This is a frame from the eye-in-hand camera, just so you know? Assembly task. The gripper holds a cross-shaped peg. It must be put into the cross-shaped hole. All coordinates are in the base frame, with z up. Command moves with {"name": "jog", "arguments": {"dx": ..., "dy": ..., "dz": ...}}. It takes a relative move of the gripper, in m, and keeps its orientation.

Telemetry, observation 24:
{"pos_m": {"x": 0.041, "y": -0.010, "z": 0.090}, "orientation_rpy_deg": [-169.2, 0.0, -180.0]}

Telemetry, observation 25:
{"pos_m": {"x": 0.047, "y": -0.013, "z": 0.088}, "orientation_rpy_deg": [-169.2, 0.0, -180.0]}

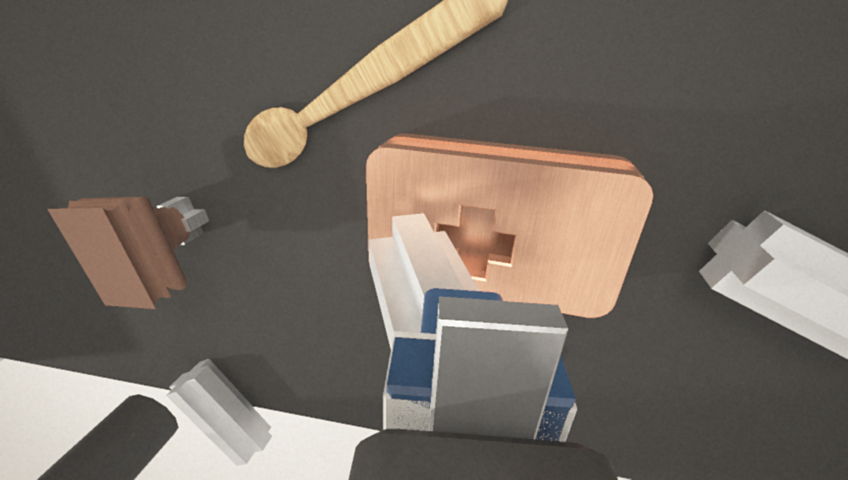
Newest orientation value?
[-169.2, 0.0, -180.0]
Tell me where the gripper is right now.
{"x": 0.047, "y": -0.013, "z": 0.088}
